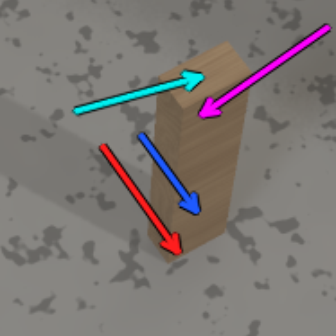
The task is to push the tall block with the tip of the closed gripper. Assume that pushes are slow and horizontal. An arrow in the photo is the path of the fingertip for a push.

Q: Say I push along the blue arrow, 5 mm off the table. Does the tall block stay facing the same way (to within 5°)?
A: No
